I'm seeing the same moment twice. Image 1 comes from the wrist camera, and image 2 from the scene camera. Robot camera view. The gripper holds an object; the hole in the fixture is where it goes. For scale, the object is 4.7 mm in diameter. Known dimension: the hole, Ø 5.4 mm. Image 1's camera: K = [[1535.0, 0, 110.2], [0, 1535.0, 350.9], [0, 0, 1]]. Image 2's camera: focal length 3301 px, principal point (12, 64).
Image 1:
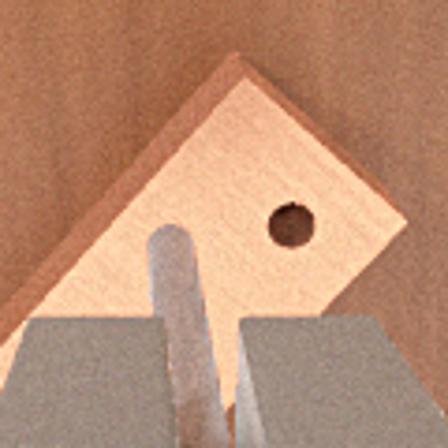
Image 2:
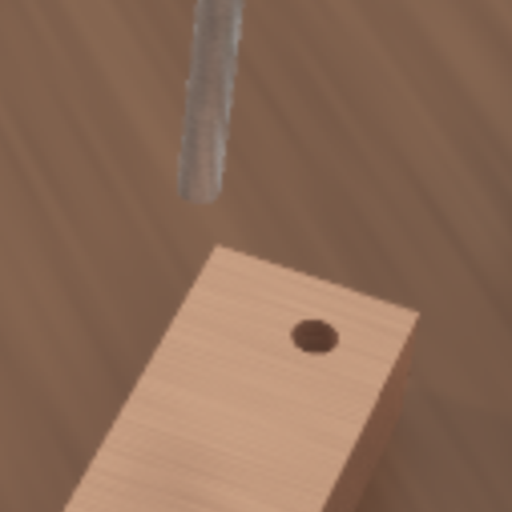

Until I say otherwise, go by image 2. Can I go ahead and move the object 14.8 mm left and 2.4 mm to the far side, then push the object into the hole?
Not yet. That move goes the wrong way. Move the object 14.8 mm right and 2.4 mm to the far side. Then guide it straight in.
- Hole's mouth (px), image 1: (291, 225)
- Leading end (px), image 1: (170, 247)
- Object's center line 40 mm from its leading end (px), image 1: (190, 406)
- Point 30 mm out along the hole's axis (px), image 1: (327, 313)
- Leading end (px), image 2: (198, 188)
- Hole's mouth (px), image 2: (314, 336)
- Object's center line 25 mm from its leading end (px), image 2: (218, 14)
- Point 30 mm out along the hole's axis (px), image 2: (344, 143)
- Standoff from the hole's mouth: 22.7 mm
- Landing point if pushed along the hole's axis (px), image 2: (181, 333)
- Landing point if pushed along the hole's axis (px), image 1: (163, 188)
